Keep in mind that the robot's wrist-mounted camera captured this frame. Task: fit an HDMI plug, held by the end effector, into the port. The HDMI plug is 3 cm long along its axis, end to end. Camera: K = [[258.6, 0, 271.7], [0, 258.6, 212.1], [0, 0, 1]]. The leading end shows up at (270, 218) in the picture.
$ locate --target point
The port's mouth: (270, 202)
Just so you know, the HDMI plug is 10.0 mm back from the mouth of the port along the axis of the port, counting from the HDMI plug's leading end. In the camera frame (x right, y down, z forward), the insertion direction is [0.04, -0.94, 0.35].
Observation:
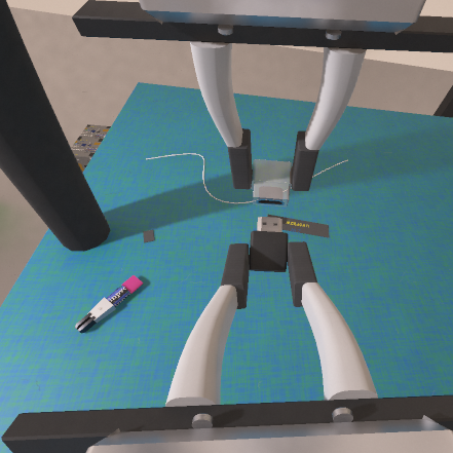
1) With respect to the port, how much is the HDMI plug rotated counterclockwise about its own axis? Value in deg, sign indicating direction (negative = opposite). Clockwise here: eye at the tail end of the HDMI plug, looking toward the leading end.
0

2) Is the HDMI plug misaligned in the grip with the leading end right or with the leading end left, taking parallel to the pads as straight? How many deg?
right, 4°

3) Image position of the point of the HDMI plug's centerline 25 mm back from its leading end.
(268, 261)

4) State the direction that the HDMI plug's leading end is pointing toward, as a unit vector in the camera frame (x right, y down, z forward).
[0.04, -0.94, 0.35]

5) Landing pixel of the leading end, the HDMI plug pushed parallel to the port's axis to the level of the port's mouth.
(270, 202)
